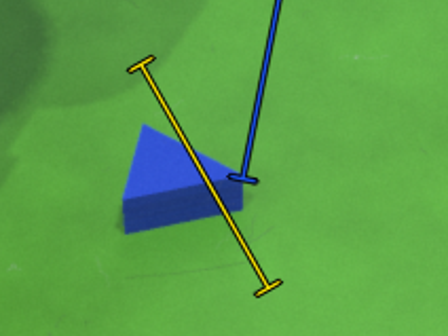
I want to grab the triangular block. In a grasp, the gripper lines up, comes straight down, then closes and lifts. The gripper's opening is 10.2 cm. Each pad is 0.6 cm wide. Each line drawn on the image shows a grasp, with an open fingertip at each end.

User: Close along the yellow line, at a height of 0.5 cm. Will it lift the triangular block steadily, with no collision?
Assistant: Yes
